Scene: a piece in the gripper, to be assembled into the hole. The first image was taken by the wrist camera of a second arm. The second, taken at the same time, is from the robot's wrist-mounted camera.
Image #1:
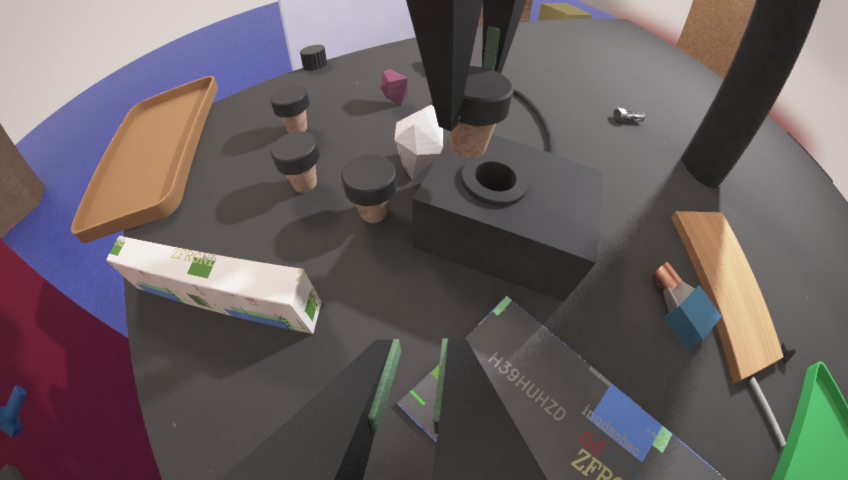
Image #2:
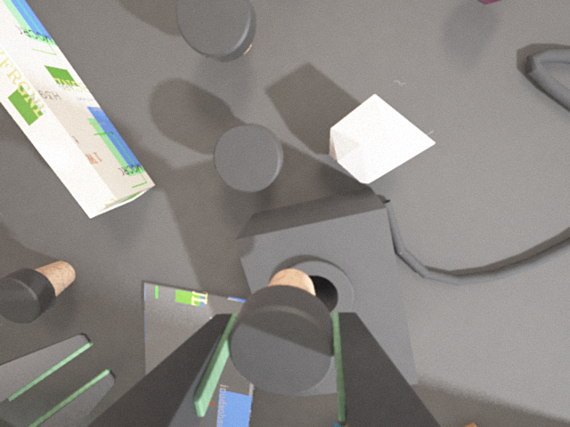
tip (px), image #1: (468,146)
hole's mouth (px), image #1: (495,175)
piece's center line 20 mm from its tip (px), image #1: (473,112)
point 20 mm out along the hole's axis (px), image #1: (503,146)
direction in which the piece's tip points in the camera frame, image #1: [-0.02, 0.59, 0.81]
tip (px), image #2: (291,288)
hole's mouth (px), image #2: (314,296)
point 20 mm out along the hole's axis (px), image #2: (312,323)
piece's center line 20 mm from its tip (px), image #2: (286,319)
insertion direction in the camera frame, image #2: [0.11, -0.29, 0.95]
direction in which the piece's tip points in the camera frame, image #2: [0.11, -0.29, 0.95]
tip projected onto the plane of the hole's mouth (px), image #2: (295,268)
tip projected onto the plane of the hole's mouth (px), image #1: (464,172)
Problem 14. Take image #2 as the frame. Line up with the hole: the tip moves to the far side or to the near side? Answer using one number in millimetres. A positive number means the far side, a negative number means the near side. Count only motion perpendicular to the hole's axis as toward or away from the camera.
14
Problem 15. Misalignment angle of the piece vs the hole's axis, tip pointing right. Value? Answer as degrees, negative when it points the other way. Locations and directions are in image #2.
0.0
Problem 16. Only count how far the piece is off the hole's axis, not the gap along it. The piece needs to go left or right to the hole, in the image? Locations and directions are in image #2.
Right
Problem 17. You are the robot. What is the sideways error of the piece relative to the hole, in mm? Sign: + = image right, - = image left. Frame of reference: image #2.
-10 mm
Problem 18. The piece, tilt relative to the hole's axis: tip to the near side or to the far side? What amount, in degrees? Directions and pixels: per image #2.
0.0 degrees
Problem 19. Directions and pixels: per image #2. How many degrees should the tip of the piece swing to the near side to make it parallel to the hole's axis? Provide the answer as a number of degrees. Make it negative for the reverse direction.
0.0
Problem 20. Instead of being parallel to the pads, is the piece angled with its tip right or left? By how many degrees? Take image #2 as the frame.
0.1 degrees right
